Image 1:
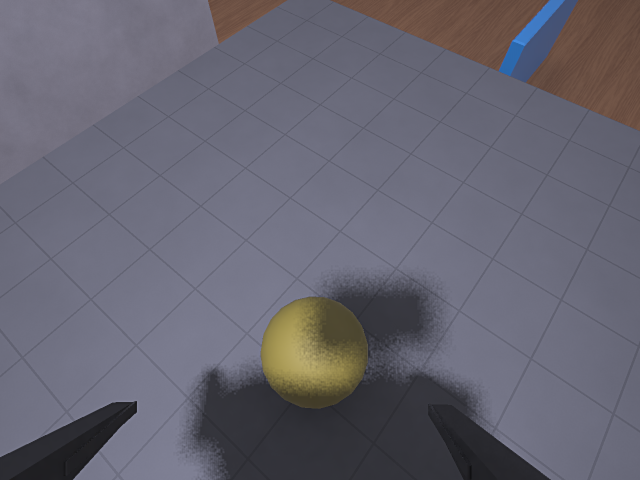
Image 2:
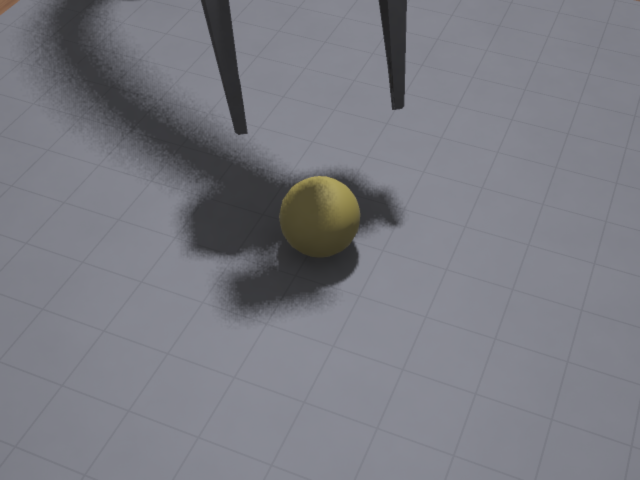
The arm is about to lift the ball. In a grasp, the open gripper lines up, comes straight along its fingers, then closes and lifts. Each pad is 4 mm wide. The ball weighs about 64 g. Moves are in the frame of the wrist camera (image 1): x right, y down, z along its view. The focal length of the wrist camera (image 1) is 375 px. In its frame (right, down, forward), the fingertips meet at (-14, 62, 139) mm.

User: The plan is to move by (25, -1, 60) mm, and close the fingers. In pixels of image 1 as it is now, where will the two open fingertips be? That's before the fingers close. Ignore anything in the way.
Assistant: (239, 353) and (442, 355)

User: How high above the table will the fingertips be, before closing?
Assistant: 37 mm

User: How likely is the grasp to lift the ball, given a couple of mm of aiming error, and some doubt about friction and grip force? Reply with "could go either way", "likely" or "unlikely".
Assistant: could go either way

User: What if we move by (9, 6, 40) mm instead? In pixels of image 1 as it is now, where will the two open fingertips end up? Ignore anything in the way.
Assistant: (195, 383) and (421, 384)
